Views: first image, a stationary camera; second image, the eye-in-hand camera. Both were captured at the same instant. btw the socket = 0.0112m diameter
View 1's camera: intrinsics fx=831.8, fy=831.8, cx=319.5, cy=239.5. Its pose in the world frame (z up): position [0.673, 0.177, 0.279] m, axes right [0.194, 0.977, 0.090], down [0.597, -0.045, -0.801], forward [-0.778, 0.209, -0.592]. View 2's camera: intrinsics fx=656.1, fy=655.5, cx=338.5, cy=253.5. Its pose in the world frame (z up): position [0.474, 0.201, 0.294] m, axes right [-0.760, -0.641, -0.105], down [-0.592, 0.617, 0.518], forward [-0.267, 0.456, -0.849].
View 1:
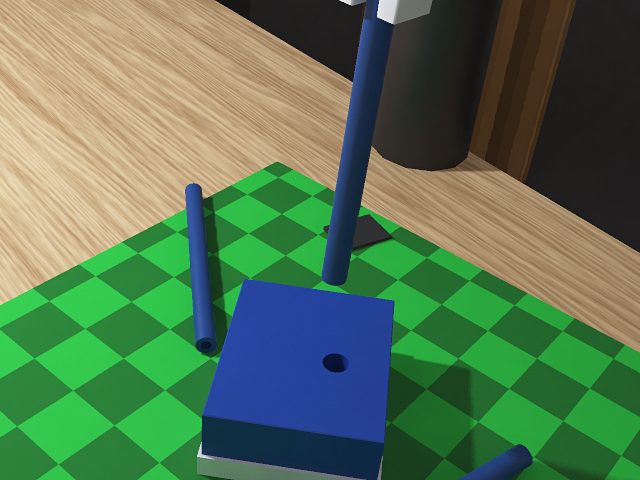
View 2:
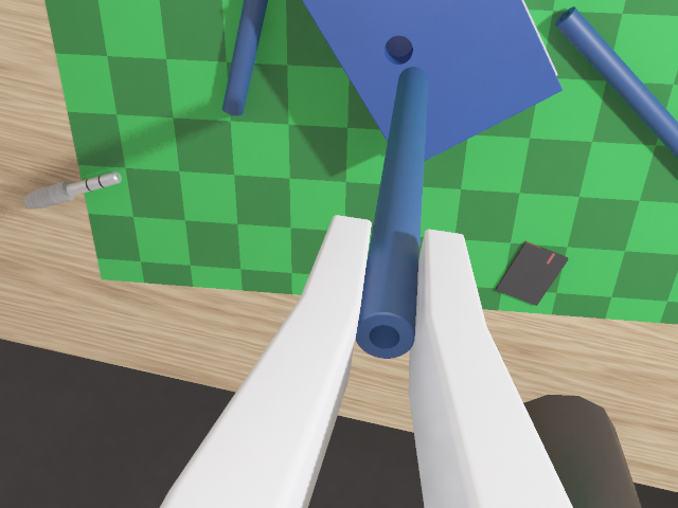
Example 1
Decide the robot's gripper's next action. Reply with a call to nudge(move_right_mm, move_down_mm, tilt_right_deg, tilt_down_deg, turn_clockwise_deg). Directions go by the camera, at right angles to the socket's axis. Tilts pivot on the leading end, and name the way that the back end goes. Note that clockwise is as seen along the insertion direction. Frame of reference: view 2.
nudge(-6.0, 0.6, 1, -2, 0)
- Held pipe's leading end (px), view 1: (333, 277)
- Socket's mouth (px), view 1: (335, 362)
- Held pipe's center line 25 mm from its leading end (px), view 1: (343, 225)
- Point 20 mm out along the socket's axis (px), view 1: (340, 327)
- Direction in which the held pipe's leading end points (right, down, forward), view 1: [-0.13, 0.80, 0.59]
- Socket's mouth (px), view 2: (398, 50)
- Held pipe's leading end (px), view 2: (413, 81)
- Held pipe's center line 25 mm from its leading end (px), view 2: (410, 108)
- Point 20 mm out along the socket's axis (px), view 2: (397, 64)
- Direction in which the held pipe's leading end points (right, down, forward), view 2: [0.13, -0.54, 0.83]
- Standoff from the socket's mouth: 42.7 mm
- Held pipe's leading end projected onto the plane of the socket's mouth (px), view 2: (414, 49)
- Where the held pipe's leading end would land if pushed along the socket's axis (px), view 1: (323, 356)
